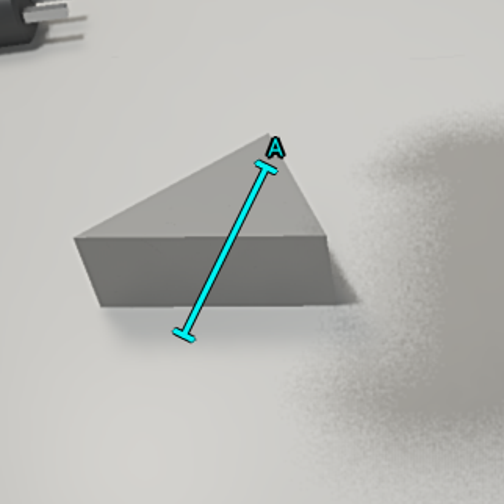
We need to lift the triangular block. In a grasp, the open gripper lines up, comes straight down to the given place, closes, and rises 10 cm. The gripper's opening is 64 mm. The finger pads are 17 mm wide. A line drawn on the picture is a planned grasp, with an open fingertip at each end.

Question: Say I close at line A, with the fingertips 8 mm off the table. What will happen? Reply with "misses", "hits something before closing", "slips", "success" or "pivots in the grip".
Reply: success
